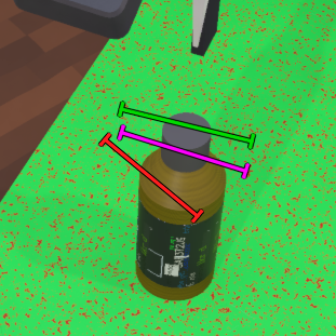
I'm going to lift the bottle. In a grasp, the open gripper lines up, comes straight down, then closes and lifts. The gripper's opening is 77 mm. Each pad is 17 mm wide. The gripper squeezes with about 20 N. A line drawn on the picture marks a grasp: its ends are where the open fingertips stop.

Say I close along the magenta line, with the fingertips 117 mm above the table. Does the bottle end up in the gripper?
Yes.
